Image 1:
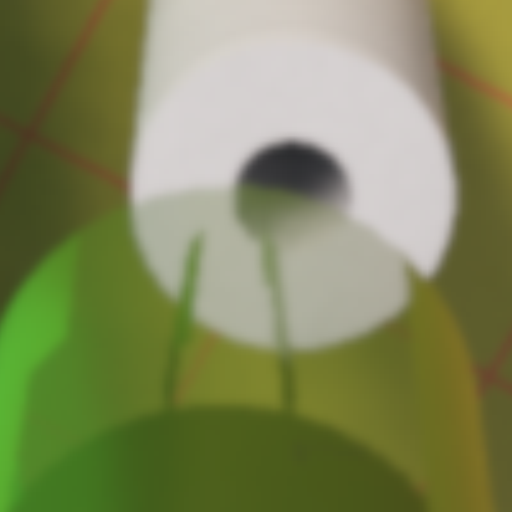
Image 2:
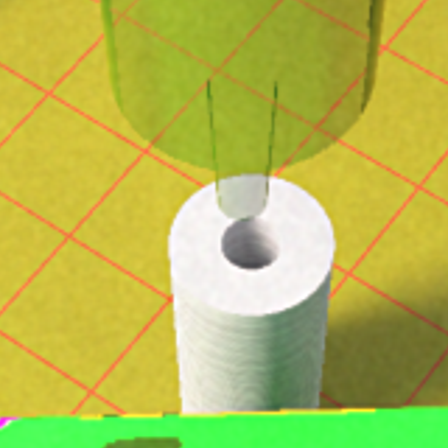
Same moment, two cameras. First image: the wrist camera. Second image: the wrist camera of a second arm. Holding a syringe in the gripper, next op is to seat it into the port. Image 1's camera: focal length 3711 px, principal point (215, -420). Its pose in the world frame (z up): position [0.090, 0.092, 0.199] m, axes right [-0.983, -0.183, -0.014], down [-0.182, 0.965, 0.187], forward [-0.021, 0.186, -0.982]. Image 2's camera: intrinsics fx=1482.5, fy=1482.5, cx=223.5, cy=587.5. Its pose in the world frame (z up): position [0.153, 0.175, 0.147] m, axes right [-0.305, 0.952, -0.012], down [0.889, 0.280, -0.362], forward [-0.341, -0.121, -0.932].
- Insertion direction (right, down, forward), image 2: [0.01, 0.36, 0.93]

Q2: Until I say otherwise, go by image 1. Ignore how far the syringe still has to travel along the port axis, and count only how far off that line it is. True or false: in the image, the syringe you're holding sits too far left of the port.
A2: True
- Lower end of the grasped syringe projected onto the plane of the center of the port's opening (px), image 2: (242, 268)
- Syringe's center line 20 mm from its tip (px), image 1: (228, 453)
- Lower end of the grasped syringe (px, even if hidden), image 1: (232, 266)
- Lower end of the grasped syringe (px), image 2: (242, 199)
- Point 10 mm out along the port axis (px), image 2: (252, 176)
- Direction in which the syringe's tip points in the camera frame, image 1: [0.01, -0.19, 0.98]
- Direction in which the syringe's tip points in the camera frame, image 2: [0.01, 0.36, 0.93]
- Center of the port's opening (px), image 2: (251, 243)
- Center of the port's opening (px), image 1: (292, 196)
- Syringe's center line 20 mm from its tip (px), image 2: (242, 32)
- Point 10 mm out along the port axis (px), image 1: (294, 275)

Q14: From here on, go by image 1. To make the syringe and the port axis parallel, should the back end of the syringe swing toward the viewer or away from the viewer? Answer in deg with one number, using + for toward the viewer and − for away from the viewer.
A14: 0
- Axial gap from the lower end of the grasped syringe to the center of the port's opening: 10.3 mm

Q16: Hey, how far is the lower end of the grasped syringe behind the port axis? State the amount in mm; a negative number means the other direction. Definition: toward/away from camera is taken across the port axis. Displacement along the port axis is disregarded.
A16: -0.5
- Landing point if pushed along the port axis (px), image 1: (234, 185)

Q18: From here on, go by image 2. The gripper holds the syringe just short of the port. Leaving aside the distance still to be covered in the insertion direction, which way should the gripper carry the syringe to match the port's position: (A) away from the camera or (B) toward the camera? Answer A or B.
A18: A

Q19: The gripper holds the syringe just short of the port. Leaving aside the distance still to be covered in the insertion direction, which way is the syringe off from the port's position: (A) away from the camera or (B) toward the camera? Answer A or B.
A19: B
